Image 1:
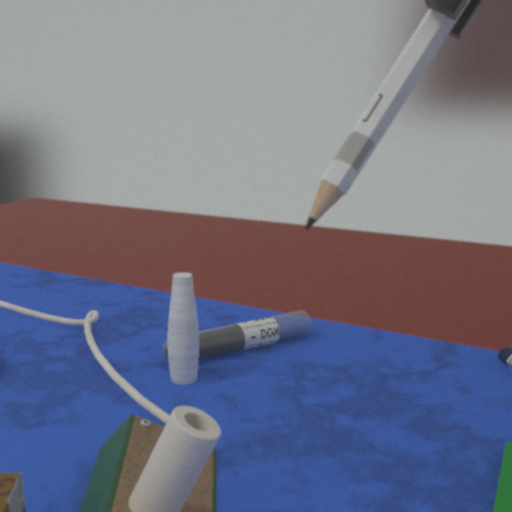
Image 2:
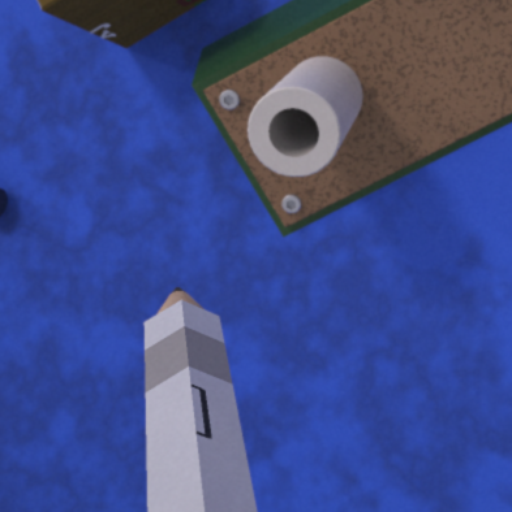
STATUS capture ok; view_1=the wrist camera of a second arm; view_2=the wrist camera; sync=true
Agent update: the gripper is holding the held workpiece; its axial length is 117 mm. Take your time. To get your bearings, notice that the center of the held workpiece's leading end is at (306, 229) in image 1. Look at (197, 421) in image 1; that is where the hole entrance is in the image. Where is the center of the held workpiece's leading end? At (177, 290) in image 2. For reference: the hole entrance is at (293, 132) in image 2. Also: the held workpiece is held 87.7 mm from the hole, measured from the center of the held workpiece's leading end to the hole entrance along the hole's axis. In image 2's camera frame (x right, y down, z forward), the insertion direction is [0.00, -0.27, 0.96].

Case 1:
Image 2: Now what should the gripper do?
Tilt the held workpiece's back end 18° left, pivoting on its leading end. Shift the held workpiece 2 mm right and 4 mm up in the image. Then slide it straight in.
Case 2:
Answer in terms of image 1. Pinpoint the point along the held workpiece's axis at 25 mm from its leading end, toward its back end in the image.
(344, 168)
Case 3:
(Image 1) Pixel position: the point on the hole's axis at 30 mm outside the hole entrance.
(229, 359)
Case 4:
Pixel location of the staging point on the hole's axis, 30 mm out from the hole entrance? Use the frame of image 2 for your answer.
(267, 166)
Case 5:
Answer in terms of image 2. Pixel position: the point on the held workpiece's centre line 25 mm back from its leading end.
(185, 364)
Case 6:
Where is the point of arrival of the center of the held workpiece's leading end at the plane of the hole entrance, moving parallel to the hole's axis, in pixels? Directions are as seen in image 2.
(287, 147)
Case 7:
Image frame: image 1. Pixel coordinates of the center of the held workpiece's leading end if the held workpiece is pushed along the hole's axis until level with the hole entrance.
(202, 427)
